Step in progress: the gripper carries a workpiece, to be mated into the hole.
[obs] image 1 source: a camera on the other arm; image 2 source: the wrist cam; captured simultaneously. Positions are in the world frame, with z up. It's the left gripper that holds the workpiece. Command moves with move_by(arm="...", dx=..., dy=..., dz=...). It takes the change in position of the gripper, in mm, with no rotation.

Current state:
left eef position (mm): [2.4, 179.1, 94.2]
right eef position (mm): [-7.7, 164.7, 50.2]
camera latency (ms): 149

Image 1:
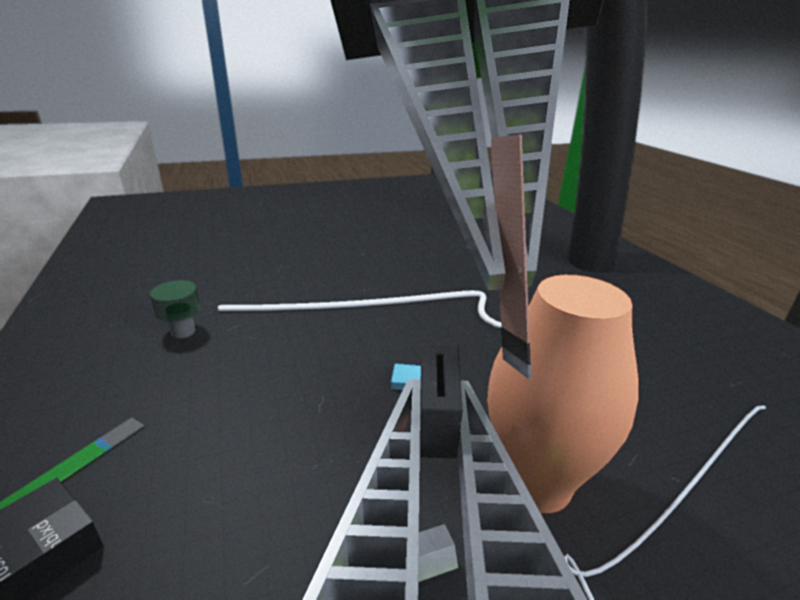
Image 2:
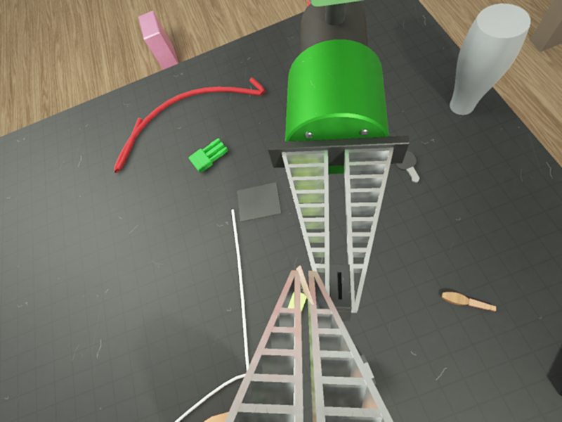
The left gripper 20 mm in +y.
move_by(arm="left", dx=0.0, dy=20.0, dz=0.0)
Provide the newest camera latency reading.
149 ms
